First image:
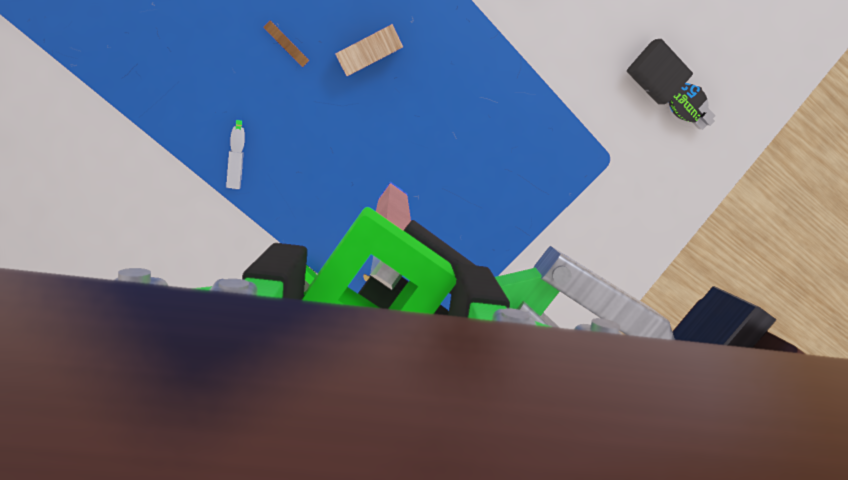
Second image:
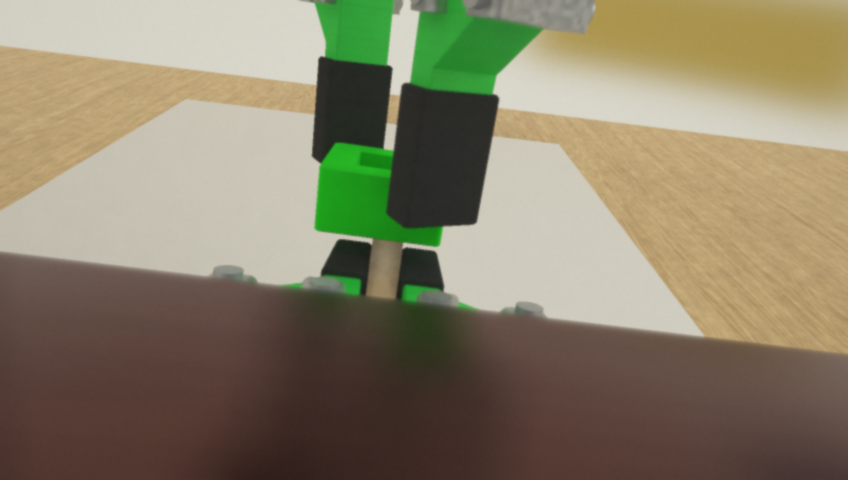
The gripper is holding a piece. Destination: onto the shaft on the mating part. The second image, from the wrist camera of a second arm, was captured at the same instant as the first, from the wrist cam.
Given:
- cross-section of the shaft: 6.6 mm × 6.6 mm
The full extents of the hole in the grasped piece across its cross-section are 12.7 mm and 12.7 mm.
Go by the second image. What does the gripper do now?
Shift the piece 2.1 mm right. Then push it straight on.
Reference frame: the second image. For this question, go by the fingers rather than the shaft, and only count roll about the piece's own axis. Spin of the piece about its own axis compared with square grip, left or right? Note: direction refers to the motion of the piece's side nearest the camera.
Left
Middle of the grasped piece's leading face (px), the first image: [379, 277]
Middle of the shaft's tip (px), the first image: [388, 272]
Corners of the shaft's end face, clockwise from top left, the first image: [386, 259], [402, 270], [391, 285], [375, 274]
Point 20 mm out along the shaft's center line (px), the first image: [387, 298]
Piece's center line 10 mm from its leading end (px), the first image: [378, 289]
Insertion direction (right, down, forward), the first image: [-0.05, -0.21, 0.98]
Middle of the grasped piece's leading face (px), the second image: [380, 219]
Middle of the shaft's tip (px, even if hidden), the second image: [390, 224]
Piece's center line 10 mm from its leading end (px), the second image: [386, 175]
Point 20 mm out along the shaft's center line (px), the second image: [401, 133]
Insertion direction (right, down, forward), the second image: [-0.14, 0.93, 0.35]
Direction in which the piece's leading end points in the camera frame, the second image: [-0.15, 0.93, 0.35]
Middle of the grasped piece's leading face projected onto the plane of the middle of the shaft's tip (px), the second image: [380, 221]
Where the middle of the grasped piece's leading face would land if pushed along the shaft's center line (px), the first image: [379, 276]
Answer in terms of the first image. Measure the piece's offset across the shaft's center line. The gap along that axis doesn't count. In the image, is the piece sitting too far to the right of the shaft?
No
